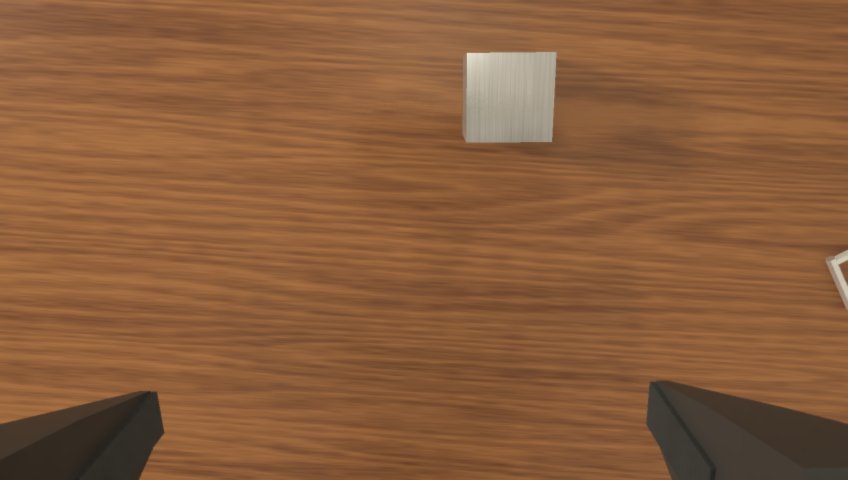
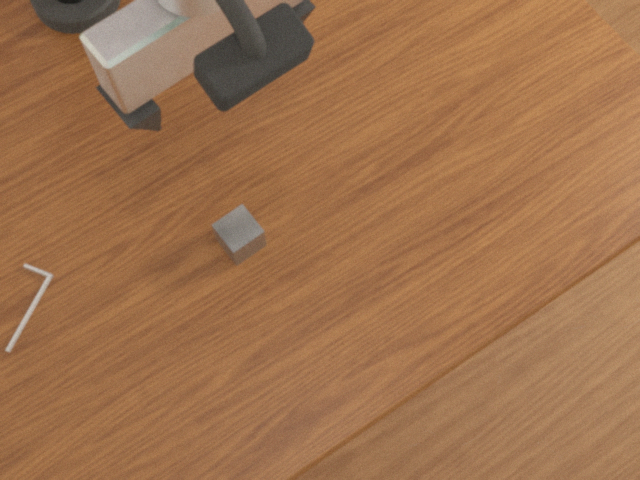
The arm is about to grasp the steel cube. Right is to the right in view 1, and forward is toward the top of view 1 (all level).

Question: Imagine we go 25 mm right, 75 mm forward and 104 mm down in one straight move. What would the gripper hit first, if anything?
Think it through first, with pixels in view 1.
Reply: Path of the gripper's tip: [401, 407] to [485, 64]
Height above the table: 146 mm to 41 mm
Nothing is in the way.
Answer: Nothing
